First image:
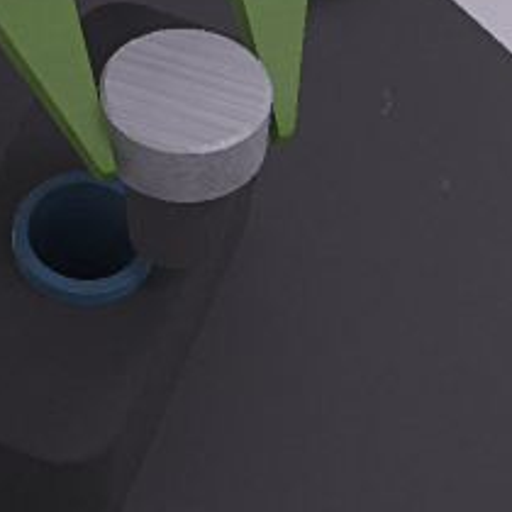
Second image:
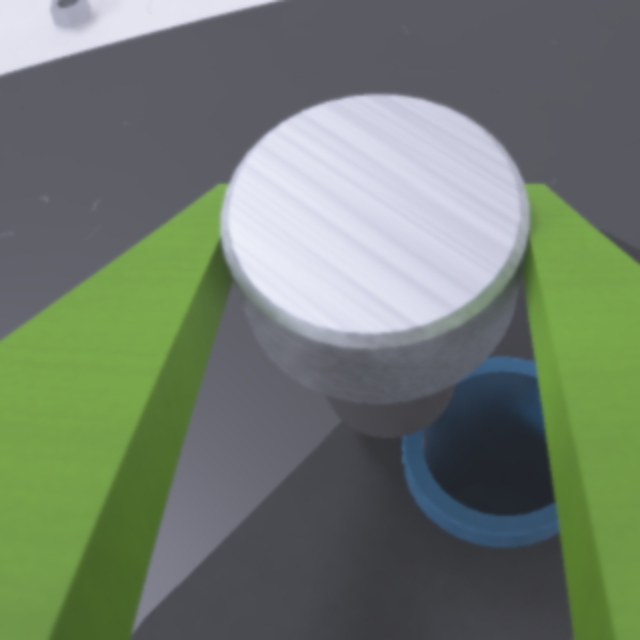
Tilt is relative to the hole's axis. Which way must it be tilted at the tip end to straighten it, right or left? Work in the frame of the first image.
left
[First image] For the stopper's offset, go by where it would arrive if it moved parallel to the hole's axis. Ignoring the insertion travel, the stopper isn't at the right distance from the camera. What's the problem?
It's too close to the camera.
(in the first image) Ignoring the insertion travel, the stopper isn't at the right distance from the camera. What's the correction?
Move it farther from the camera.
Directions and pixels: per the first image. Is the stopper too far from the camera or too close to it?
Too close to the camera, by 0.8 mm.
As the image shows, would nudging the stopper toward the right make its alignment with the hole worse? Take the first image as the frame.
Yes
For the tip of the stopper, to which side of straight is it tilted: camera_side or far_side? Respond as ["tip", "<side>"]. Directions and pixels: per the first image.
["tip", "camera_side"]
